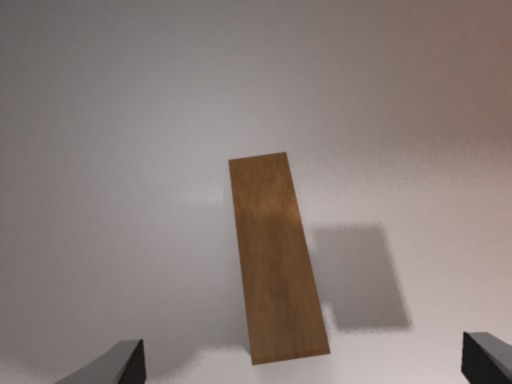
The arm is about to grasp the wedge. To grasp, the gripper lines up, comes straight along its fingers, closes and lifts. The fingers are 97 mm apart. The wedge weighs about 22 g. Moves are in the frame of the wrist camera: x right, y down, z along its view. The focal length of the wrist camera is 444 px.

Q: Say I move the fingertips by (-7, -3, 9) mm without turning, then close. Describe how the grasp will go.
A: The fingers miss it, and close on air.
